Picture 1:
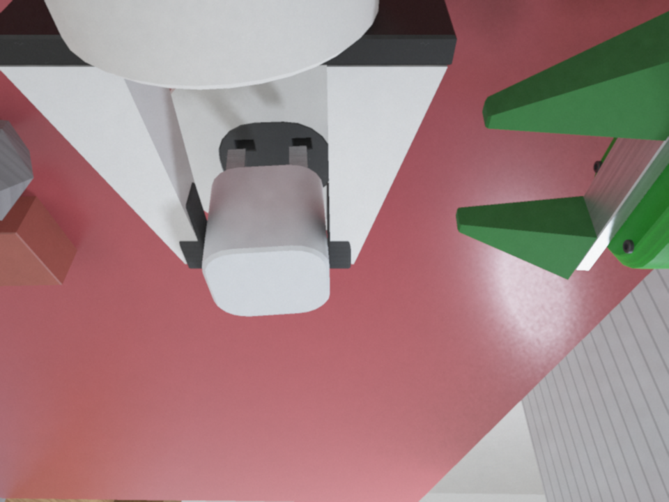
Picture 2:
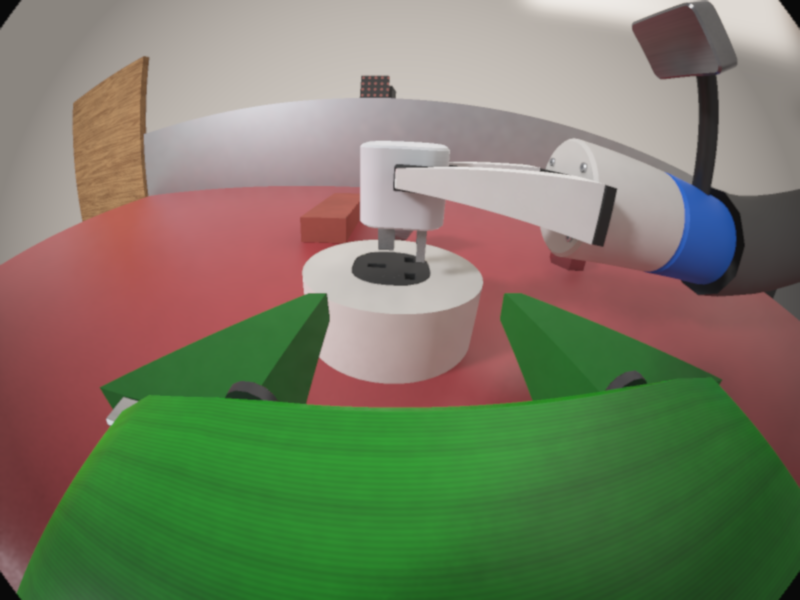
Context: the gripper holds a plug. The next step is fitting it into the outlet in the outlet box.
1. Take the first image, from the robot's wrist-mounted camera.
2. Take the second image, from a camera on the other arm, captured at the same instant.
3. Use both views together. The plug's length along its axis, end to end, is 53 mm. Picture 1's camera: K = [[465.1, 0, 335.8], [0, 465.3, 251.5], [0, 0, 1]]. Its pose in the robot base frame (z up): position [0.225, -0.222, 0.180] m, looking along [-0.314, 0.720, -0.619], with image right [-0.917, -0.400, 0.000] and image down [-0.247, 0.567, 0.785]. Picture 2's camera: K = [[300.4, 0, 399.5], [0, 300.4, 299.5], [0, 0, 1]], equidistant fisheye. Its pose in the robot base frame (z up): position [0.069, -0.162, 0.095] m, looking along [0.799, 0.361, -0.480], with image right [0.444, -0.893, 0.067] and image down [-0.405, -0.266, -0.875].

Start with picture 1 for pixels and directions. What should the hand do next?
Tilt the plug's back end 5° to the left, pivoting on its leading end. Twist it 2° anticlockwise, as seen from its back end. Move the plug 2 mm to the right and 4 mm away from the viewer. Then guide it straight in.
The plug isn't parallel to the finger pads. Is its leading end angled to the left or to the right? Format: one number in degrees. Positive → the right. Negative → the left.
-4
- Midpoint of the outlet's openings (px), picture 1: (276, 163)
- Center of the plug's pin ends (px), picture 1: (270, 170)
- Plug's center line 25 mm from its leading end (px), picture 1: (270, 219)
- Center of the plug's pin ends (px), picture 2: (401, 249)
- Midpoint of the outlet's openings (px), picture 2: (391, 266)
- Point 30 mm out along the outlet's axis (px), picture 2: (394, 208)
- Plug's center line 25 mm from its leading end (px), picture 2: (403, 201)
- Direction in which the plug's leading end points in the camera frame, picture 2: [-0.04, 0.84, 0.54]
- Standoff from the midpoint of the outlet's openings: 9 mm
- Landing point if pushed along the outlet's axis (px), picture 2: (399, 266)
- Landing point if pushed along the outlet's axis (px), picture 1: (272, 155)
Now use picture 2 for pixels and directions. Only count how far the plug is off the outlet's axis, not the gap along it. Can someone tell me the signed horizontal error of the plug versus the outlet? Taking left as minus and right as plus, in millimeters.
+4 mm
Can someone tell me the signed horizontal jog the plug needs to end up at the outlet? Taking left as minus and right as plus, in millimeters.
-4 mm
